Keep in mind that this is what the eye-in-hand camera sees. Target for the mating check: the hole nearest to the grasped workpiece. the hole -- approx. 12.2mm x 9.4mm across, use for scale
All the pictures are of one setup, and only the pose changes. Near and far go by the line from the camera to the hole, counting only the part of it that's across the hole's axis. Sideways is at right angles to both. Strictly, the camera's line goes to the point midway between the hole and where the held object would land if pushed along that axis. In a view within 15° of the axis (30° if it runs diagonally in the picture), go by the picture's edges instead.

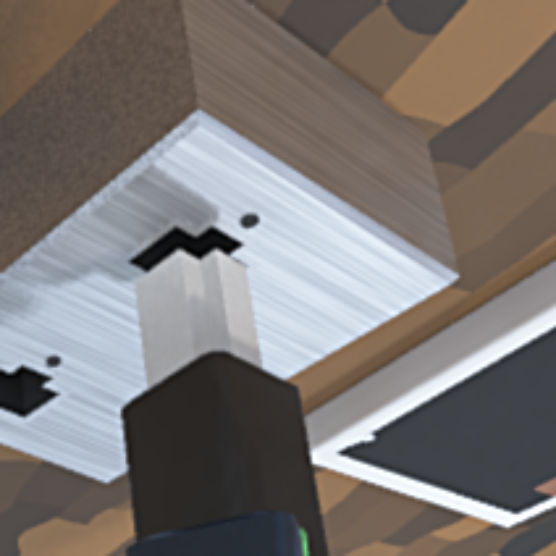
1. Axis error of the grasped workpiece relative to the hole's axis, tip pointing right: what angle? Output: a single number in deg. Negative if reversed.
0.0

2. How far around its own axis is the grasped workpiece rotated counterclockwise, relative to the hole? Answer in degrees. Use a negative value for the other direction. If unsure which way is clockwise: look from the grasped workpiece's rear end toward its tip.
0.0

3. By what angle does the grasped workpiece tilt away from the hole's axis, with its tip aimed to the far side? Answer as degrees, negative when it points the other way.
0.0

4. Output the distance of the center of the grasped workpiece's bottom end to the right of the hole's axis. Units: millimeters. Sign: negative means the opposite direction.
0.1

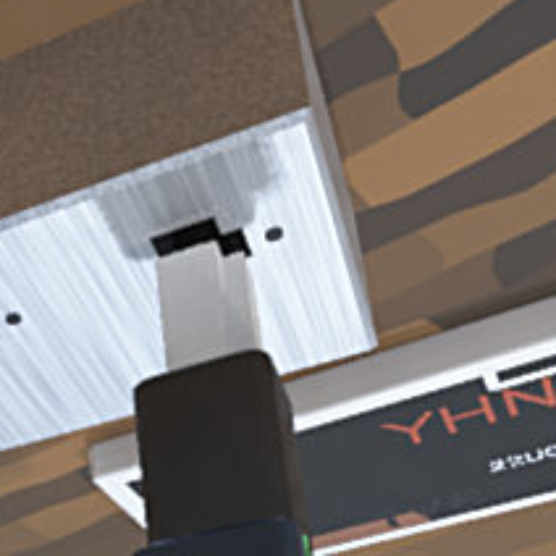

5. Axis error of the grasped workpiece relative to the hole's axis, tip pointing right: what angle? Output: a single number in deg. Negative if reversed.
0.0

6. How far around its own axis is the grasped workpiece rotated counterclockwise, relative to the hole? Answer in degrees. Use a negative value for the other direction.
0.0

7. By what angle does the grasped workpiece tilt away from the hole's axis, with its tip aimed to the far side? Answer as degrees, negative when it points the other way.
0.0

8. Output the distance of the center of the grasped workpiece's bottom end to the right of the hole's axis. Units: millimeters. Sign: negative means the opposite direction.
0.0

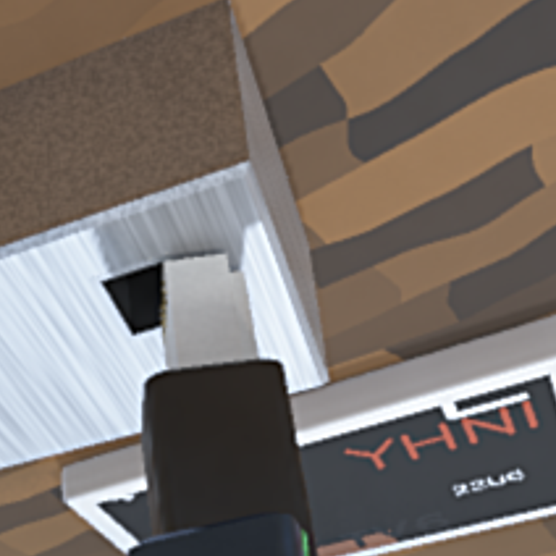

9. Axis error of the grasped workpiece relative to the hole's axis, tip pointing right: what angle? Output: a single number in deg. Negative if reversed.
-1.7

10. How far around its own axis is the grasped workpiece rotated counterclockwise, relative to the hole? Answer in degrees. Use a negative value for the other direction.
-18.4

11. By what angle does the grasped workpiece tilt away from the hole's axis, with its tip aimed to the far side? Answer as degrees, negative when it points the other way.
2.8

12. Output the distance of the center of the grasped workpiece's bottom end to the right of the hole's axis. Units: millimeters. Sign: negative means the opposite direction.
5.1

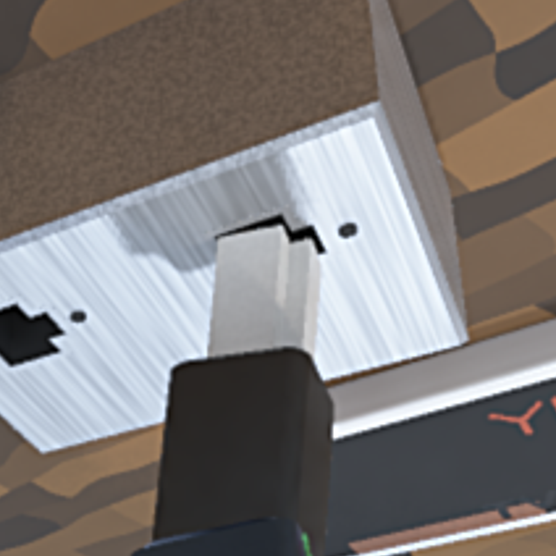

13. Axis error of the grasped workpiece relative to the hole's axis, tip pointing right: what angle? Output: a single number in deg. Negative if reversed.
7.5

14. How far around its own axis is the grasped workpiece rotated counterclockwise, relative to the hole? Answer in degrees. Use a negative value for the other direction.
-2.8

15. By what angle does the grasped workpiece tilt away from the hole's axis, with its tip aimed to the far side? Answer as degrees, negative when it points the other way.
-1.6

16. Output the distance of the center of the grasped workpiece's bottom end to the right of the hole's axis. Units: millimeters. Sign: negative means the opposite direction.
-0.1

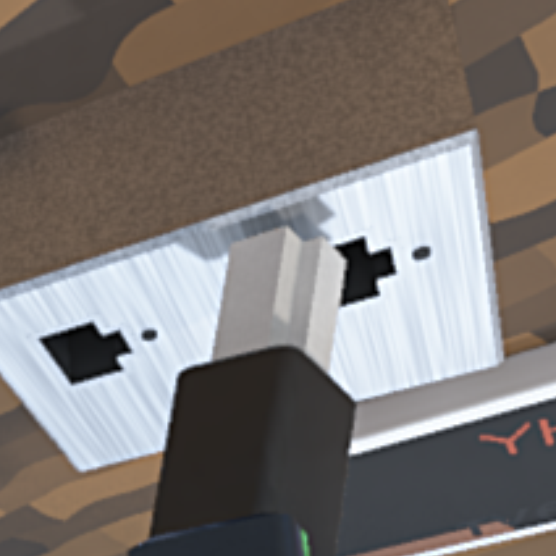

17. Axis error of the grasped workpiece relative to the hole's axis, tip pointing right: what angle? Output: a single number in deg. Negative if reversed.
14.6

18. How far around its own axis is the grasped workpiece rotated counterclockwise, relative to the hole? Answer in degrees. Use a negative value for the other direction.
17.8

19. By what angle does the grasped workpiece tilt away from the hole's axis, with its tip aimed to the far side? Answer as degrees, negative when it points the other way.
-0.8

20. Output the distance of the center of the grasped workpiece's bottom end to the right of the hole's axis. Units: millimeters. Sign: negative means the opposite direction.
-5.1

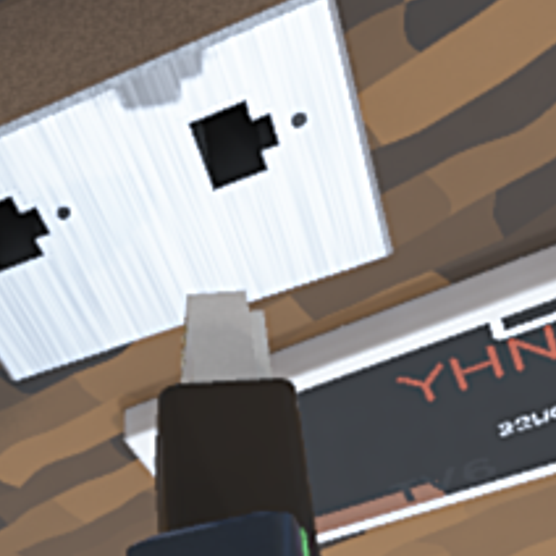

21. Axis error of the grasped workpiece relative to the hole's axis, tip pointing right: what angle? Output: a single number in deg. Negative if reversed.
1.9

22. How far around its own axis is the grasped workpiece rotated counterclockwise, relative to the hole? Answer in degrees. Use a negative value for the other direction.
-19.8

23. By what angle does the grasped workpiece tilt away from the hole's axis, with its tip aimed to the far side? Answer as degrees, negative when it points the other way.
5.5

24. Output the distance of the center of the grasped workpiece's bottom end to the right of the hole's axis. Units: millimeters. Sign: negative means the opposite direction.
-5.3

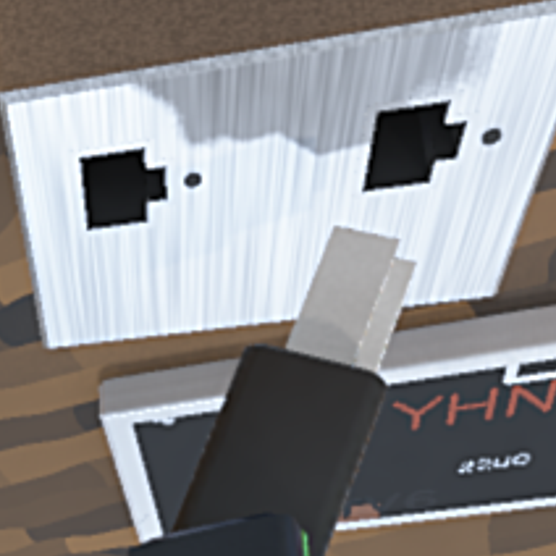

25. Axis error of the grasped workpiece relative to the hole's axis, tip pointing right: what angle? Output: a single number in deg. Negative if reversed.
24.5

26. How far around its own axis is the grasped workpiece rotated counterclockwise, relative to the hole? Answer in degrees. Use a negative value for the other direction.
-1.0

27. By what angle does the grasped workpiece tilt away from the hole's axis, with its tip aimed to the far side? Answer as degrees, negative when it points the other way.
-1.4

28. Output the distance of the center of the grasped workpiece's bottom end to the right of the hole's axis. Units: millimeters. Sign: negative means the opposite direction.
-5.8
